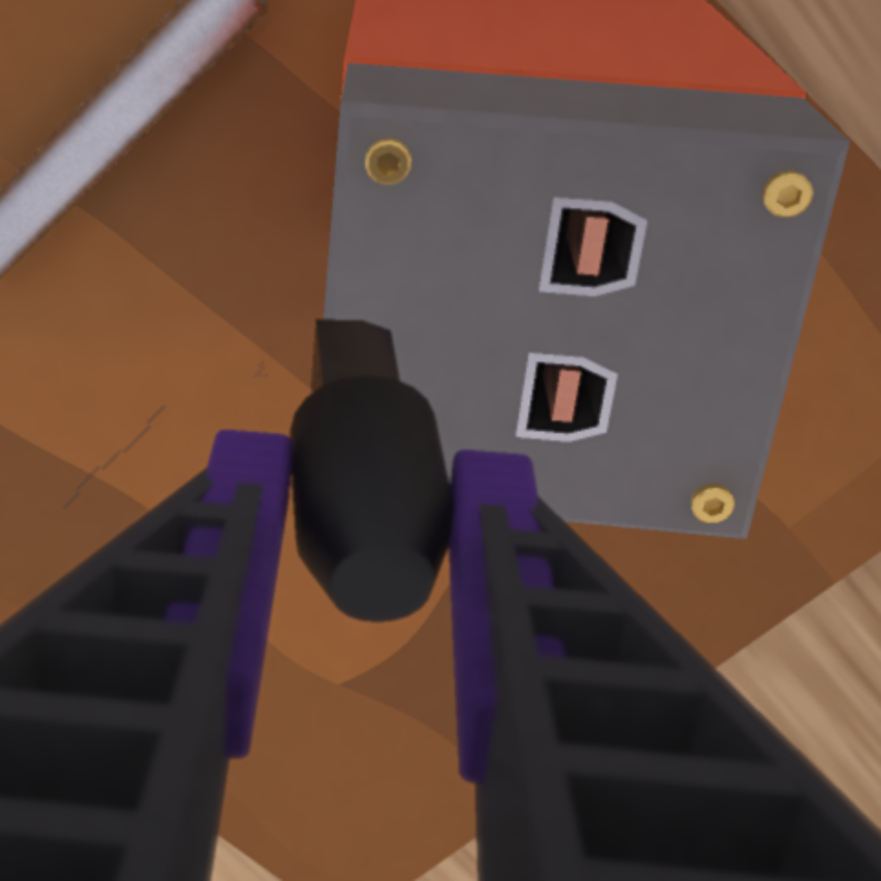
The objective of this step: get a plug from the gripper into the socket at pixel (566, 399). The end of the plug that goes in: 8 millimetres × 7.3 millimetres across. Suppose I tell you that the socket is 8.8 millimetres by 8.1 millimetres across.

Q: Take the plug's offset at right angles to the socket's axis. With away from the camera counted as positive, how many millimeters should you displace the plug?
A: 17.3 mm
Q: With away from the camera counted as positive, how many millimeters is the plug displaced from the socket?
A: -17.3 mm
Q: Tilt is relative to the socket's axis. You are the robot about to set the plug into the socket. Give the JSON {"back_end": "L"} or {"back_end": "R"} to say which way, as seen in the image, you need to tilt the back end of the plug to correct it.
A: {"back_end": "L"}
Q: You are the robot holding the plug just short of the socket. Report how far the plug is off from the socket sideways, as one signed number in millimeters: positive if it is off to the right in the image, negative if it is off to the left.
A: -21.8 mm
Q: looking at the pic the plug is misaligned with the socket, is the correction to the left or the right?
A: to the right
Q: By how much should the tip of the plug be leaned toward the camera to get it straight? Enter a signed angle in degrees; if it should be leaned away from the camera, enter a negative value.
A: -13°
